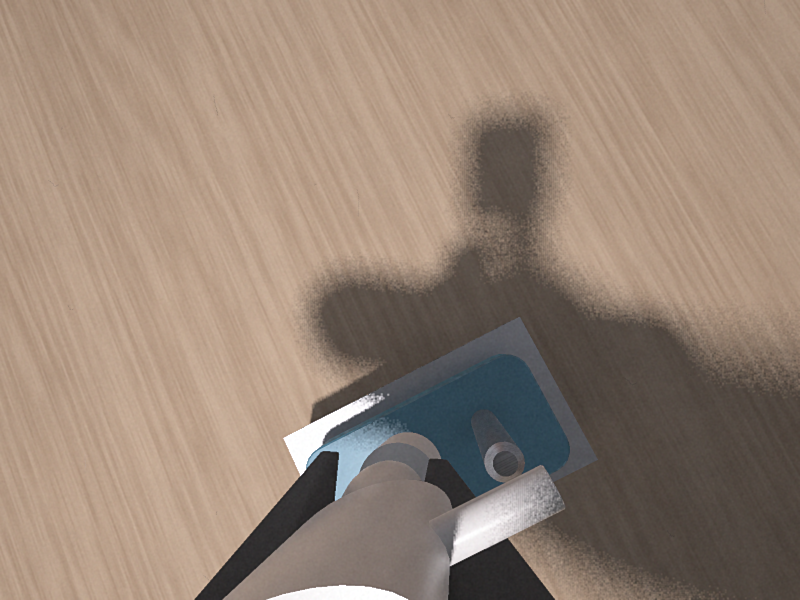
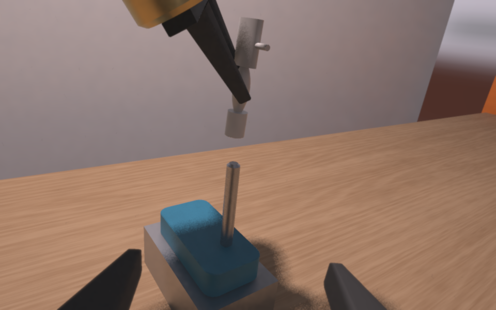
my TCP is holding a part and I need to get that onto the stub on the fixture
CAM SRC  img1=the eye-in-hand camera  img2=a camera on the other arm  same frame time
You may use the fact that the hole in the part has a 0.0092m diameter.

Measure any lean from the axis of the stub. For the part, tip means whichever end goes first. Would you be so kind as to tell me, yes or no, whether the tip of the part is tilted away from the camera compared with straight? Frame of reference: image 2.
No
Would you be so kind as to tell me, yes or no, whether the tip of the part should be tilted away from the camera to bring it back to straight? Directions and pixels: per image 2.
Yes
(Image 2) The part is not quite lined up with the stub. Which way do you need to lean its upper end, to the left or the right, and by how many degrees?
To the left, 3.1°
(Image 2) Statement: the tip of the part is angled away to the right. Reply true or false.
false
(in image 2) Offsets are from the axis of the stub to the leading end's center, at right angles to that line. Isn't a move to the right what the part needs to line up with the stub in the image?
Yes
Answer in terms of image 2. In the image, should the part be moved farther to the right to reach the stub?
Yes
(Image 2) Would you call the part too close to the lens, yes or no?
No
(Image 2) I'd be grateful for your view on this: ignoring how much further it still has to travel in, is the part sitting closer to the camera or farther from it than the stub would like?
farther
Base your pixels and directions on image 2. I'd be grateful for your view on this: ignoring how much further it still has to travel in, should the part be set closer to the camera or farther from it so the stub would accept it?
closer
